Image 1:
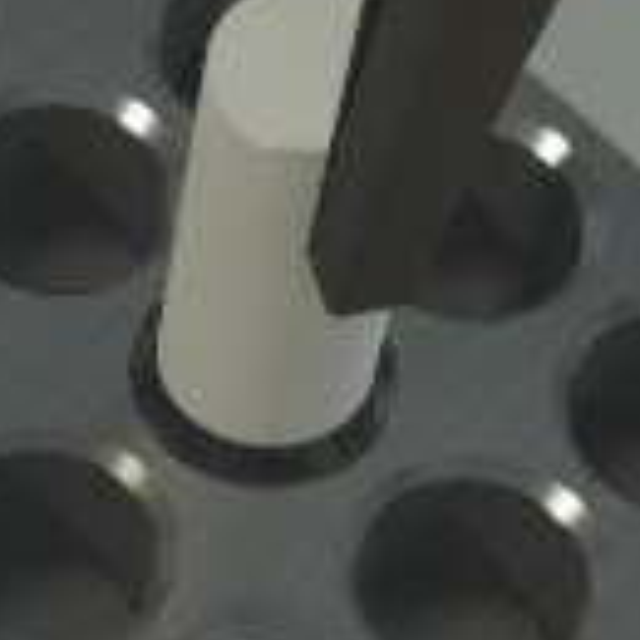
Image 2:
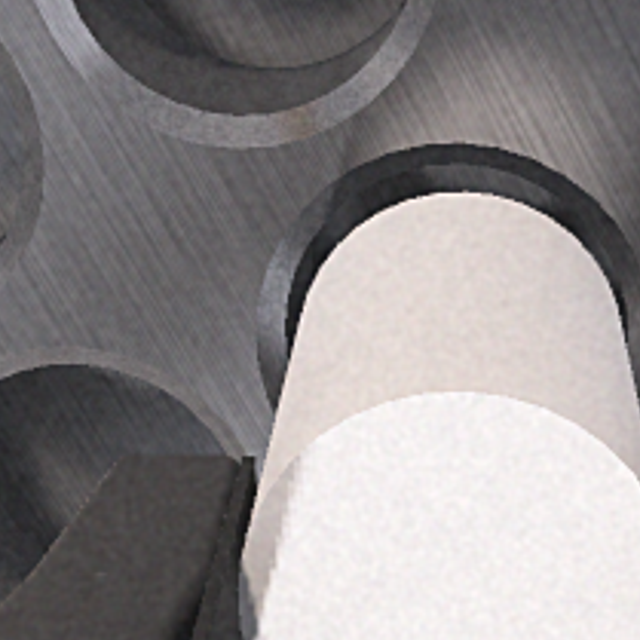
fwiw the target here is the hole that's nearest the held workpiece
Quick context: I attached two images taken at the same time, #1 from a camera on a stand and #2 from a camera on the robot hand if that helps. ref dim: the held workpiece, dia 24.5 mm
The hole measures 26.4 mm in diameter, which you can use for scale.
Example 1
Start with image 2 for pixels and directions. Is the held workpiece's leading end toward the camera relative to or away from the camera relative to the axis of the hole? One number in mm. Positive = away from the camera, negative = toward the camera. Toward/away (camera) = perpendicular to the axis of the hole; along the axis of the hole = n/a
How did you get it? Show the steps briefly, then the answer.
Image 2: tip at [460, 349], hole at [455, 342]
Image 1: tip at [264, 360], hole at [262, 374]
Let g be the gap along the axis, d the offset away from image 2's camera, and s the offset to the right in image 2
s ≈ 0.5 mm
In image 2 it looks 0.5 mm out along the axis: 0.28 g + 0.96 d = 0.5
In image 1 it looks 1.5 mm out along the axis: 0.56 g + 0.27 d + 0.78 s = 1.5
Solving: g = 2.0 mm, d = -0.1 mm
So: -0.1
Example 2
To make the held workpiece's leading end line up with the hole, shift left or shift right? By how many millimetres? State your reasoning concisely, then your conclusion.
Tip at [460, 349], hole at [455, 342]
Gap along the axis ≈ 2.0 mm
Pushed straight in, it lands at [461, 342]
Its miss has a component of 6.7 px right
Scale that way ≈ 13.15 px/mm
Offset = 6.7 / 13.15 = 0.5 mm
So: left, 0.5 mm
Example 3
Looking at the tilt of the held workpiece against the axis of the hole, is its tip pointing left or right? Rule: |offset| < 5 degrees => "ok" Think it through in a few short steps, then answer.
Tip at [460, 349]
30 mm back along its center line: [458, 483]
If it were straight, that would be at [439, 484]
The difference has a component of 18.8 px right
At about 15.75 px/mm, that's 18.8 / 15.75 = 1.2 mm
Its back end leans asin(1.2 / 30) = 2° that way, so its tip points left
So: ok
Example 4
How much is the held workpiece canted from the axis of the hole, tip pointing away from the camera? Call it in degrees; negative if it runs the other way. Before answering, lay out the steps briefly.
Tip at [460, 349]
30 mm back along its center line: [458, 483]
If it were straight, that would be at [439, 484]
The difference has a component of 4.3 px toward the camera
At about 14.82 px/mm, that's 4.3 / 14.82 = 0.3 mm
Its back end leans asin(0.3 / 30) = 1° that way, so its tip points away from the camera
So: 1
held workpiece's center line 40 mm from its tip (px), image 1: [314, 131]
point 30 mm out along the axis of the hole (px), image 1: [303, 217]
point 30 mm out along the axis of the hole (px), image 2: [433, 473]
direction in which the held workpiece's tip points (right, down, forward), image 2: [0.00, -0.38, 0.93]
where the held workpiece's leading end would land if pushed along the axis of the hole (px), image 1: [261, 370]
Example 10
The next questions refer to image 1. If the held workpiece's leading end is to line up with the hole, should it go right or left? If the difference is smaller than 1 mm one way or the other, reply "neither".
neither
